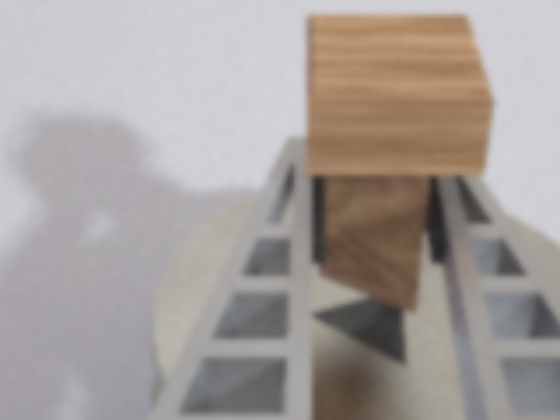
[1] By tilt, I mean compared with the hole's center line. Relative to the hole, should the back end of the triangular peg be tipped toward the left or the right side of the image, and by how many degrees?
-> Toward the right side, 6 degrees
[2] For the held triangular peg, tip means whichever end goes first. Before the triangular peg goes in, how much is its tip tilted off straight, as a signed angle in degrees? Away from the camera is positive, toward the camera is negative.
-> +4°
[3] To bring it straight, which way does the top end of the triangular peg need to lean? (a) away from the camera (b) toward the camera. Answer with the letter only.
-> a
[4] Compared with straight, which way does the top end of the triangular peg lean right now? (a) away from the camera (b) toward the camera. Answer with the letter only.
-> b
